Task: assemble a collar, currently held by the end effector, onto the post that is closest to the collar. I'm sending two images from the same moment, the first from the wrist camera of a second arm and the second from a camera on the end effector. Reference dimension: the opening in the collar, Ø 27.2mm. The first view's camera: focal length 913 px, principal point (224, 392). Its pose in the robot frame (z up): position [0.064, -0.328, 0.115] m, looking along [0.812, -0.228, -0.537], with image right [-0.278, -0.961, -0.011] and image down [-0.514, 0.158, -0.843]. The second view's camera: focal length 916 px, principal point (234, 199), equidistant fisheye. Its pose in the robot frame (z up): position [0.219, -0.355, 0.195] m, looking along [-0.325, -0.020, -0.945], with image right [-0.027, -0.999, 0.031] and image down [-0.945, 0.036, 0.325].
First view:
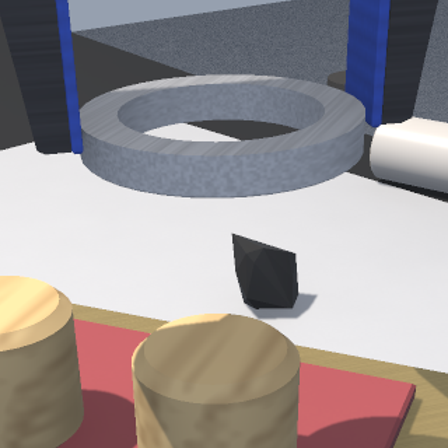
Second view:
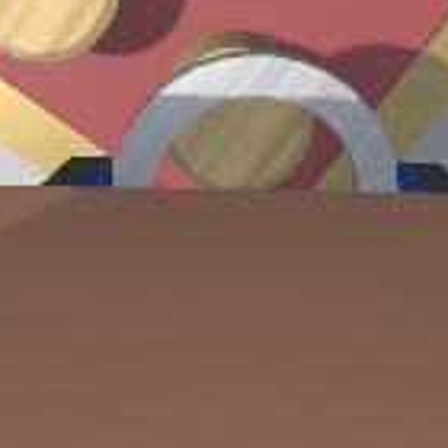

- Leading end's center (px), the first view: (221, 148)
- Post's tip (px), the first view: (215, 346)
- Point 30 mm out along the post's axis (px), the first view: (212, 153)
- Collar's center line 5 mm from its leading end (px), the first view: (221, 111)
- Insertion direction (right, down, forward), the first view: [0.01, 0.84, 0.54]
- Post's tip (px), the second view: (237, 126)
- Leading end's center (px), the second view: (254, 185)
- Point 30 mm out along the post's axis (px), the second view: (245, 180)
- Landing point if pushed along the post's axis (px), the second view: (245, 129)
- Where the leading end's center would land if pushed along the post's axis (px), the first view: (224, 347)
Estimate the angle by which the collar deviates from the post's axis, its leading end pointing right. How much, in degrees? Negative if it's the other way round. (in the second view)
0
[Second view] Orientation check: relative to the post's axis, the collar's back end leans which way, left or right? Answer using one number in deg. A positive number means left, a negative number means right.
0
